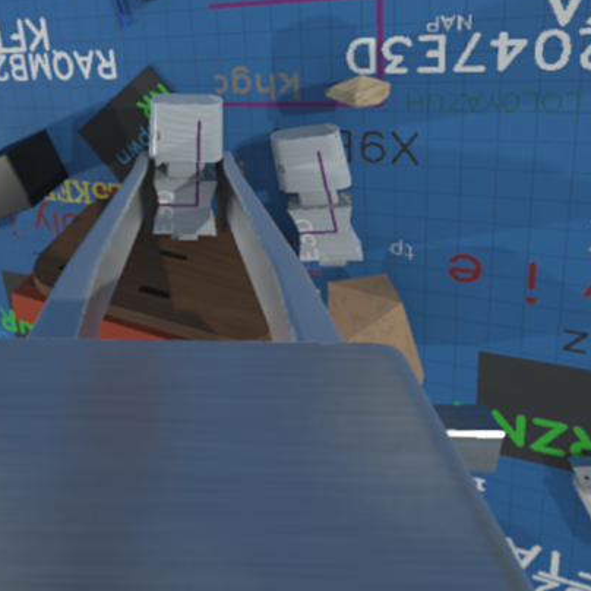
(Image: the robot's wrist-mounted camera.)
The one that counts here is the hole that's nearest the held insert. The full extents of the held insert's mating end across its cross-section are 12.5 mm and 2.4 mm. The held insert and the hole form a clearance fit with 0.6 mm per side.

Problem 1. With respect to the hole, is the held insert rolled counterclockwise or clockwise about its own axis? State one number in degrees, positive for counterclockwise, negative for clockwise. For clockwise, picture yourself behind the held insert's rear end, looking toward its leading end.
+18
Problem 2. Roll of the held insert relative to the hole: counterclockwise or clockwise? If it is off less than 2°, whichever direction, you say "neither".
counterclockwise
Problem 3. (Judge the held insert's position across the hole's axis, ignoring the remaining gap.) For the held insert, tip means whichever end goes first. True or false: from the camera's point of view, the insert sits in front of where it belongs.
False
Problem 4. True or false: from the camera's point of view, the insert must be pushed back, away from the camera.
False
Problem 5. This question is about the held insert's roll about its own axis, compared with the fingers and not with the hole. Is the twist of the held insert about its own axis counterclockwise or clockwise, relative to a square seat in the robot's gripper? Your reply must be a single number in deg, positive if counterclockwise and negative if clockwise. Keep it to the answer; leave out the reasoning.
0
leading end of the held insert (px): (184, 238)
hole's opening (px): (173, 255)
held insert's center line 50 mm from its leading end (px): (185, 140)
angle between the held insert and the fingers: 90°
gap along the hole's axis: 7 mm
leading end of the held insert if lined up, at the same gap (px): (173, 242)
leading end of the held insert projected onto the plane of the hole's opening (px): (184, 251)
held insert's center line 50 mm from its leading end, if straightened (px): (184, 140)
